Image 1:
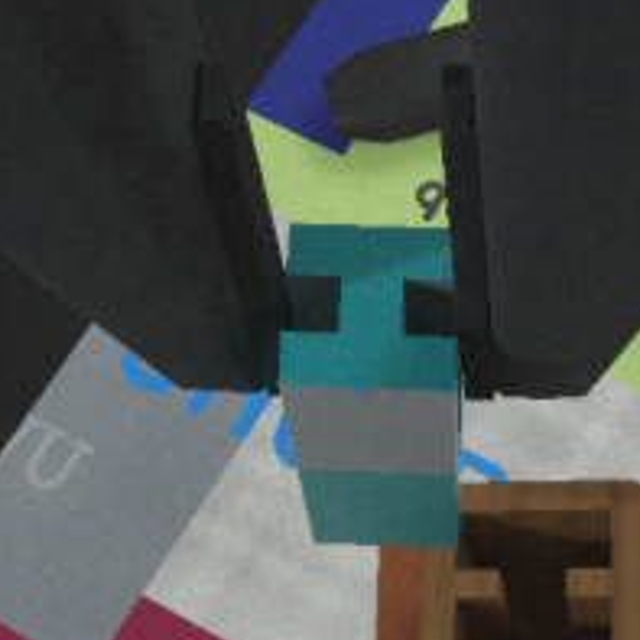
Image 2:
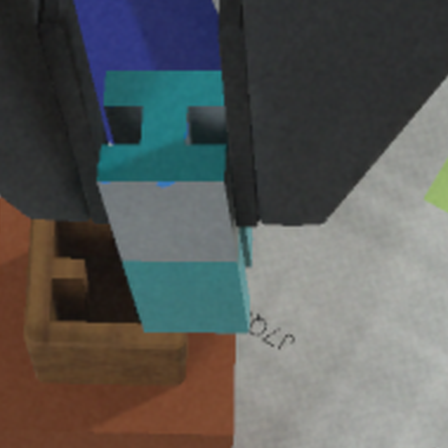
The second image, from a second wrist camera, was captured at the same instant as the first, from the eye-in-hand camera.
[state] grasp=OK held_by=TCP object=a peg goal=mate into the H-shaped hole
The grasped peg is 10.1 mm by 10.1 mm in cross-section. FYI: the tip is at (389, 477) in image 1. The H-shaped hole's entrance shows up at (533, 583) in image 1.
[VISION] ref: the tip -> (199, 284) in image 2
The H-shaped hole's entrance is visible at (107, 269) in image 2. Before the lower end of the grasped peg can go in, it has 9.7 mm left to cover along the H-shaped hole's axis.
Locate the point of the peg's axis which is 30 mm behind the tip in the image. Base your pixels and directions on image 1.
(372, 321)
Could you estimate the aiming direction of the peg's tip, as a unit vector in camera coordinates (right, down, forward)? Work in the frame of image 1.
[0.01, 0.33, 0.94]
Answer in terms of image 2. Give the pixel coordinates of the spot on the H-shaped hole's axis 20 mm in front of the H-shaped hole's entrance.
(98, 199)
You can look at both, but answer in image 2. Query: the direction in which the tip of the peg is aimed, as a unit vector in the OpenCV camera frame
[0.07, 0.42, 0.91]
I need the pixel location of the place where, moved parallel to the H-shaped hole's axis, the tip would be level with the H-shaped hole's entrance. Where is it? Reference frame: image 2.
(198, 314)
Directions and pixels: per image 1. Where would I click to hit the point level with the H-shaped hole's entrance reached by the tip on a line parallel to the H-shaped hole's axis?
(405, 527)
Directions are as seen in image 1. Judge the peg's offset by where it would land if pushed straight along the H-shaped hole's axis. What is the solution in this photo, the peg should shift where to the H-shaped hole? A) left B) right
B
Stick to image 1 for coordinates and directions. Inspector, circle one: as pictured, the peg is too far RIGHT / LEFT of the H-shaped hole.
Left
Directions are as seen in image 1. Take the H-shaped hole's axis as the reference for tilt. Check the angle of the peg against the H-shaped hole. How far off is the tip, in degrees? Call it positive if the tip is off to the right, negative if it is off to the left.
-4.0°
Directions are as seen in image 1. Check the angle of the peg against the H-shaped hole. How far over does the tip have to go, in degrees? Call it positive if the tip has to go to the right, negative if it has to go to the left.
+4.0°
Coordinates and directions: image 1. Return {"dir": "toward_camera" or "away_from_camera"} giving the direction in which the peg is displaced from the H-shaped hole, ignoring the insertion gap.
{"dir": "away_from_camera"}
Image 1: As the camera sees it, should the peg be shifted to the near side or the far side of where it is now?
the near side
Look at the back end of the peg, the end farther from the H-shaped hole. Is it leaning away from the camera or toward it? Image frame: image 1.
Toward it
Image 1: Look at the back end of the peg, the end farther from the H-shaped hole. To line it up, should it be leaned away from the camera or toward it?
Away
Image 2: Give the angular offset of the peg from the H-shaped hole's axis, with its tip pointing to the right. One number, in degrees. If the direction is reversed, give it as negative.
+5.0
